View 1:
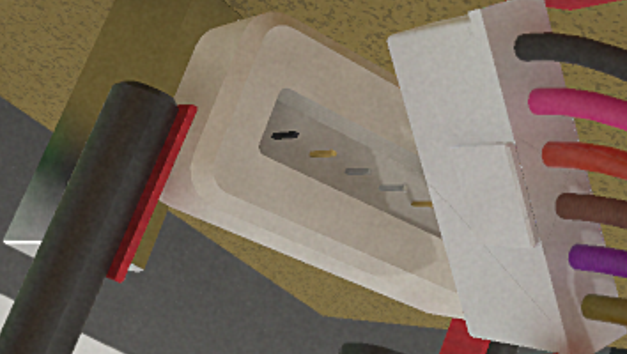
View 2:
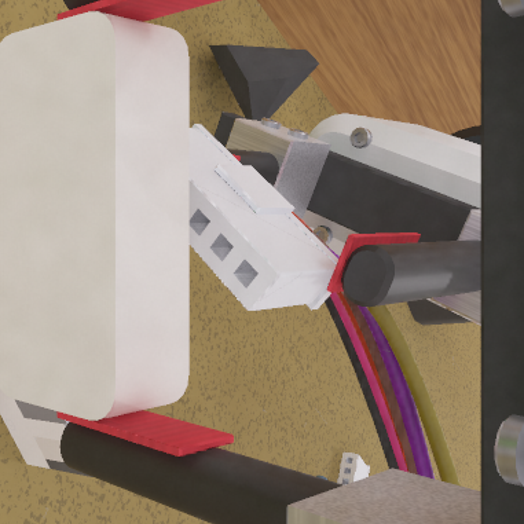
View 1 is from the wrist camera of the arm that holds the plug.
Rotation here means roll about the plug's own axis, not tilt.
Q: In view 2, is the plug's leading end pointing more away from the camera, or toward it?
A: Toward

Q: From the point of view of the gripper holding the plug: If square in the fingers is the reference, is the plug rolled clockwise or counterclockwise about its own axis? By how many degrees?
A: Counterclockwise, 18 deg

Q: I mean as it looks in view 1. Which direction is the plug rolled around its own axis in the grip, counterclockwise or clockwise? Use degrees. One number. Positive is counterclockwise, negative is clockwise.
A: 18

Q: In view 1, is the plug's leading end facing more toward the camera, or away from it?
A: Away

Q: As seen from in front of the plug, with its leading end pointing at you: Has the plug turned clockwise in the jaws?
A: Yes
